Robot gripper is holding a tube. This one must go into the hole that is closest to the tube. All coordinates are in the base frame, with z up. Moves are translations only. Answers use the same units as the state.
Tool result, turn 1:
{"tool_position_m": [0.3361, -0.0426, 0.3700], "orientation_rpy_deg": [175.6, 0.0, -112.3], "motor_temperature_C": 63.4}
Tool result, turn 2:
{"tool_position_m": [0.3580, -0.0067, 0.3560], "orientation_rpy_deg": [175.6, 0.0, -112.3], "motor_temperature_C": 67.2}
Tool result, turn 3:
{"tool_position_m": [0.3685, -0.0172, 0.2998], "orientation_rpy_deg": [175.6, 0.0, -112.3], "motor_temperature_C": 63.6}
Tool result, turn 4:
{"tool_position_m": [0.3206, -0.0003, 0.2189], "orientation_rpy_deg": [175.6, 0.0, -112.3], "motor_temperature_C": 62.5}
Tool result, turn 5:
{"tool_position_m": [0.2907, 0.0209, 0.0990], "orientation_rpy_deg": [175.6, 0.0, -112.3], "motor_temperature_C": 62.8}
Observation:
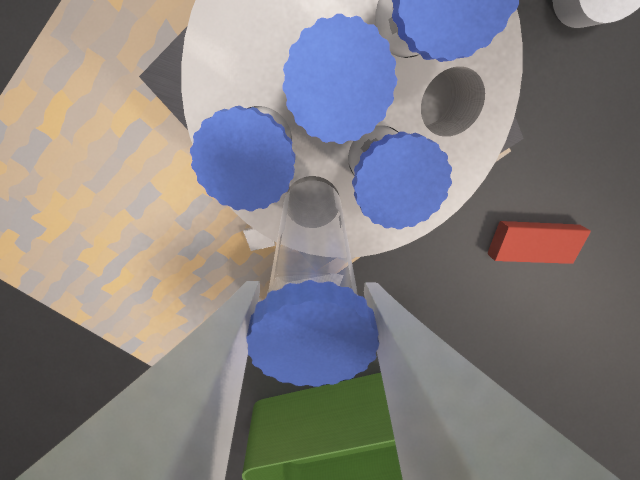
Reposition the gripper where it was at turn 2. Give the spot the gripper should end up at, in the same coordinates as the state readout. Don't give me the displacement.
[0.3580, -0.0067, 0.3560]
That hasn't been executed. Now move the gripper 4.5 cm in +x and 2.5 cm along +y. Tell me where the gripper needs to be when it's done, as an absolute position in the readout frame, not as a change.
[0.3357, 0.0459, 0.0990]
